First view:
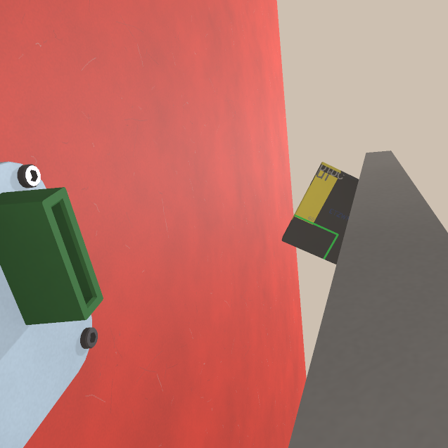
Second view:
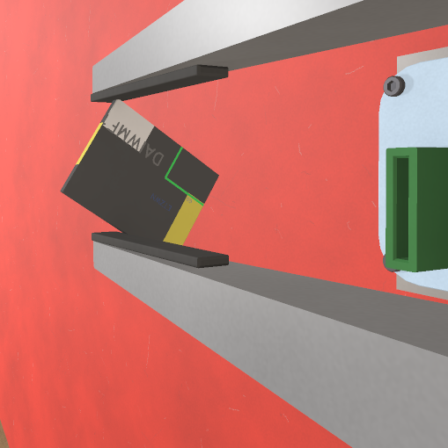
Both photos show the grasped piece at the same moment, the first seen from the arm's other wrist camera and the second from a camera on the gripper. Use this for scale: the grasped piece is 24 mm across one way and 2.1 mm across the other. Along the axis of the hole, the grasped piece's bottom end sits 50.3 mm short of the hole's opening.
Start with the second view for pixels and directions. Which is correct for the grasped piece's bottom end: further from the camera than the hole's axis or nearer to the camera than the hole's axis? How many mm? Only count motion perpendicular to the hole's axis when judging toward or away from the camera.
further, 15.5 mm
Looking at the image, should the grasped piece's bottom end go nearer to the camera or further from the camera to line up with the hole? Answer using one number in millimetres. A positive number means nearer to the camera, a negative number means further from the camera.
15.5
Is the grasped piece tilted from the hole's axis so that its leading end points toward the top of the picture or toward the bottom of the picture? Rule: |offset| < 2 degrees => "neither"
down
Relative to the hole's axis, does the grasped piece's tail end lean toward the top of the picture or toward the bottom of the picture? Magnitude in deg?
up, 32.6 degrees
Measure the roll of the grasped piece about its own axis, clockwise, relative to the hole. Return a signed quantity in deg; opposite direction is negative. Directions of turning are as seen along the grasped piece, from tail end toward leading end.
0.0
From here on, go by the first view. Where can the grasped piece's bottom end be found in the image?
(301, 202)
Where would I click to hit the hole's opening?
(75, 254)
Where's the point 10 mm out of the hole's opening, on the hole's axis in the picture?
(119, 250)
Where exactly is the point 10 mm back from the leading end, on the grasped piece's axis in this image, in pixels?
(335, 217)
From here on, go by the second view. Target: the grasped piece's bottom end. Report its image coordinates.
(194, 218)
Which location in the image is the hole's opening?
(400, 208)
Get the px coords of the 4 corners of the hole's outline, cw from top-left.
(395, 158), (407, 158), (406, 260), (394, 258)
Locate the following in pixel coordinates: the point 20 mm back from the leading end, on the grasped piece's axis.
(130, 173)
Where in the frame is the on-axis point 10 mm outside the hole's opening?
(372, 210)
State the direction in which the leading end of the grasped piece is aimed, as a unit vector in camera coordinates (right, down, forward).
[0.77, 0.53, 0.35]
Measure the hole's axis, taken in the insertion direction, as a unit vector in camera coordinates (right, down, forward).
[0.91, -0.01, 0.41]
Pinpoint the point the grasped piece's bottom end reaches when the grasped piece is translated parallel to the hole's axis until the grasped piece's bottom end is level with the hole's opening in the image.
(349, 210)
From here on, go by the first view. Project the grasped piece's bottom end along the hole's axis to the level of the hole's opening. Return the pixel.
(107, 218)
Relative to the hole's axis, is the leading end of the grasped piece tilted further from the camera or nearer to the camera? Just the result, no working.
nearer
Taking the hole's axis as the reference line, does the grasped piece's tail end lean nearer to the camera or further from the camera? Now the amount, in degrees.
further, 16.1 degrees
